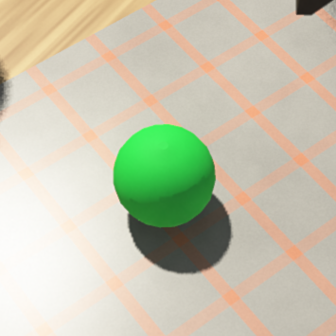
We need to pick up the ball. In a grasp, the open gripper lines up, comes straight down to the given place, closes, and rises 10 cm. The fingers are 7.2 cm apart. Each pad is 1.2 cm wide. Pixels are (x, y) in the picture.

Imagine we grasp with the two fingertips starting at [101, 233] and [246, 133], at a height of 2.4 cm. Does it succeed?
Yes
